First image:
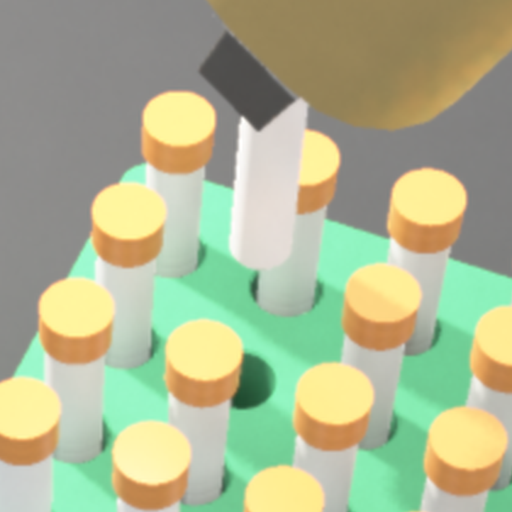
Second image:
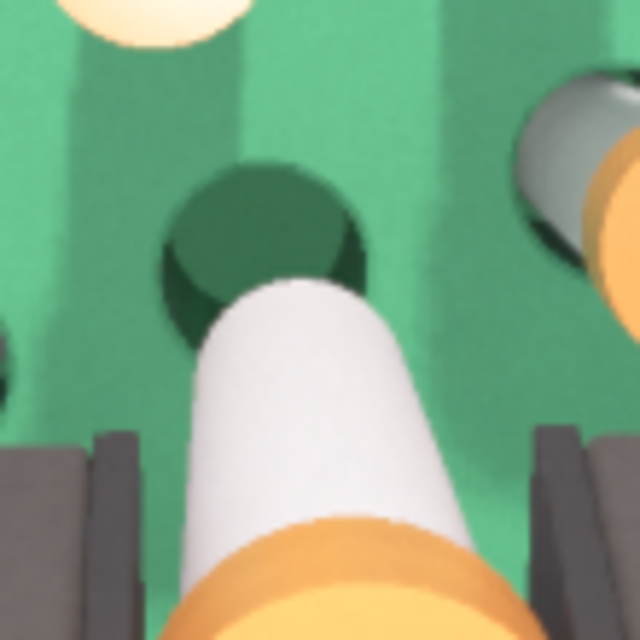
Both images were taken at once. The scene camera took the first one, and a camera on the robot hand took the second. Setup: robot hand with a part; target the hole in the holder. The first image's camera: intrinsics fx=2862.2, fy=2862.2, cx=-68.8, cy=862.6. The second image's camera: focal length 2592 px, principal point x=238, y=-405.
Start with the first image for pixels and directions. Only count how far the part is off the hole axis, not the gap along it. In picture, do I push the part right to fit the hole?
No
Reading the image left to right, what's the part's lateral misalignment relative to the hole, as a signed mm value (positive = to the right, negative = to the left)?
+1.1 mm
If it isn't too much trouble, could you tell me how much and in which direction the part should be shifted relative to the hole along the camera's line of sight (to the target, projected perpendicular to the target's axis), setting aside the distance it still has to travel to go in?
1.0 mm toward the camera
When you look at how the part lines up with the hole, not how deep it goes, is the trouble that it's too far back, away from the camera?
Yes
